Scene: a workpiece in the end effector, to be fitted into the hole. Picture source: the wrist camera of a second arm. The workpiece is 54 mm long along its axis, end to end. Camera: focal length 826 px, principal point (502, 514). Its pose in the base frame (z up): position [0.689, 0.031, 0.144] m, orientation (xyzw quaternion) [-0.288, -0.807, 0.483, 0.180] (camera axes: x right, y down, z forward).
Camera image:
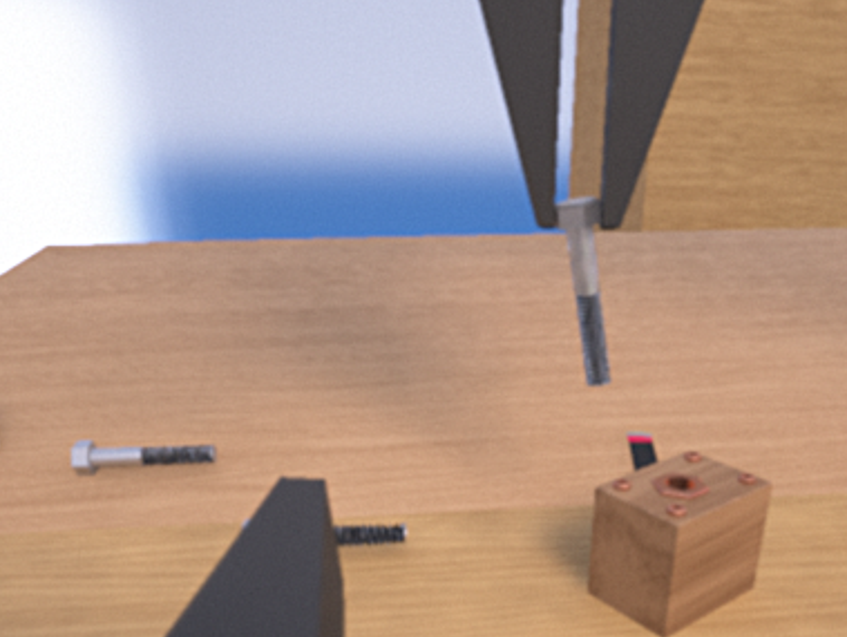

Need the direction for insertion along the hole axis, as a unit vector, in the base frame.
[0.00, 0.00, -1.00]
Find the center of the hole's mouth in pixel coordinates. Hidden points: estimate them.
(680, 483)
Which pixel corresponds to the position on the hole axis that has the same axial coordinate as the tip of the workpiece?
(689, 414)
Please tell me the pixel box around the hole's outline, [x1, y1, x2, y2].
[665, 477, 695, 490]
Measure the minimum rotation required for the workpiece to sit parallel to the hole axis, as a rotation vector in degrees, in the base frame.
[-8, -8, 0]
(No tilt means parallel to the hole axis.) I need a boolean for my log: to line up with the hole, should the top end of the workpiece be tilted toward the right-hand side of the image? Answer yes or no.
yes
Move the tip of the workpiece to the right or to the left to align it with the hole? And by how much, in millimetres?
right, 27 mm
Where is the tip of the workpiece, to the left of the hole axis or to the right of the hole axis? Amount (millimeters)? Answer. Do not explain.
left, 27 mm
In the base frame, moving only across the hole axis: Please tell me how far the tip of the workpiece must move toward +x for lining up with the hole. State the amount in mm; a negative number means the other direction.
-1
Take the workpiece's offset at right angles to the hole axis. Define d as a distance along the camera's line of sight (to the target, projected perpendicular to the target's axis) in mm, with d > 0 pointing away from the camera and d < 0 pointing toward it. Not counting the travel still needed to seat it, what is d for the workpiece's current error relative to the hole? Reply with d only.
21
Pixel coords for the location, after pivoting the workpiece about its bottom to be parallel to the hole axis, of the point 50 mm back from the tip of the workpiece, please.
(610, 212)
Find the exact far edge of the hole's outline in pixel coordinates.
(680, 477)
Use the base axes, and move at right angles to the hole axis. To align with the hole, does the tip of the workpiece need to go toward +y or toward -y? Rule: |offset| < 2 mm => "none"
+y
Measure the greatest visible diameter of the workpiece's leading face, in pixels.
25 px
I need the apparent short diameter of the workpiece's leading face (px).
8 px
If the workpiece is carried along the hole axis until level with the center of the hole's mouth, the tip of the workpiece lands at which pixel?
(594, 447)
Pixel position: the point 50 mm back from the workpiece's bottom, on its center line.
(577, 214)
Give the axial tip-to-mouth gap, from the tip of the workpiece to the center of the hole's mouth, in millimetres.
22 mm
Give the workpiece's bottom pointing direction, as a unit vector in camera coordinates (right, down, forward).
[0.17, 0.88, 0.45]
